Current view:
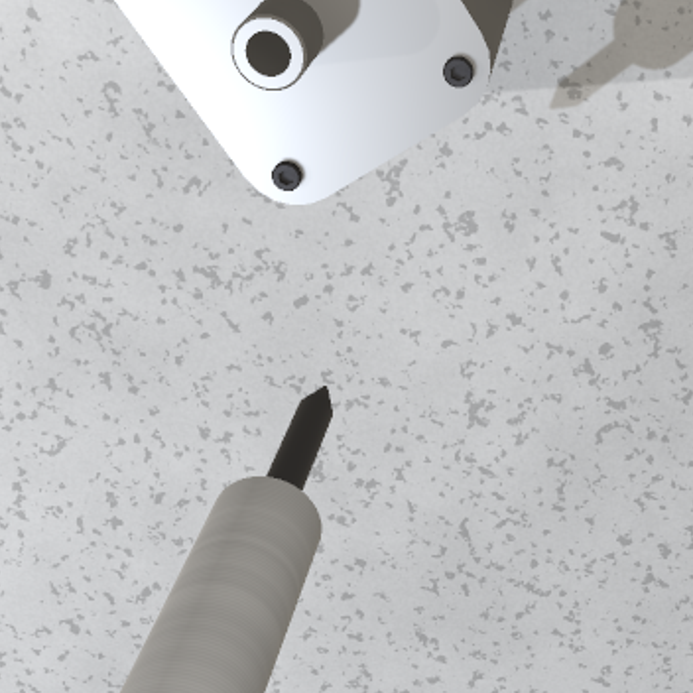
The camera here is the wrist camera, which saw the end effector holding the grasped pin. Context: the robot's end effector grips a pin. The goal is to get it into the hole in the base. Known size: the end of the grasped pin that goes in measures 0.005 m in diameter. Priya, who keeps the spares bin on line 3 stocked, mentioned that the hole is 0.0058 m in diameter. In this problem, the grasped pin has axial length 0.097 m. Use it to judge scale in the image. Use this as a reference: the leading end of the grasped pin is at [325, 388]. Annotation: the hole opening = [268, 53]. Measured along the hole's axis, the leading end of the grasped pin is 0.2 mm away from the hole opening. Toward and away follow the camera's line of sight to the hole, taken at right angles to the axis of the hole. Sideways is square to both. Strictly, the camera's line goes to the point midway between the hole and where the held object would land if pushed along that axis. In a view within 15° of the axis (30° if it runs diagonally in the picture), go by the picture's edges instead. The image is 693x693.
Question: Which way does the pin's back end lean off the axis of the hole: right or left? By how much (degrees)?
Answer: 1° left
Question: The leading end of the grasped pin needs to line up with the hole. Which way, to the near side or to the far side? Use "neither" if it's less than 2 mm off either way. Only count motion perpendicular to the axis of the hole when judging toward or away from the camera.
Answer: near side
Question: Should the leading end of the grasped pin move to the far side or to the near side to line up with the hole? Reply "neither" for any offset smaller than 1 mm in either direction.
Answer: near side
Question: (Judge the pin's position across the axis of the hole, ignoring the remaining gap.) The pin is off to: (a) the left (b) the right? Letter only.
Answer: b
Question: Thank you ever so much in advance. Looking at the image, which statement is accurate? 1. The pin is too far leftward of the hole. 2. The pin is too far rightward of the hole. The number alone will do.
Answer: 2
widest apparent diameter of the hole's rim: 48 px
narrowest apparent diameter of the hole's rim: 42 px
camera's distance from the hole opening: 20.2 cm
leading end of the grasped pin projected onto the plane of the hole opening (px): [325, 387]
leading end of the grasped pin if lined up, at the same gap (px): [268, 54]
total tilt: 1°
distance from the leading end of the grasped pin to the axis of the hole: 47.9 mm
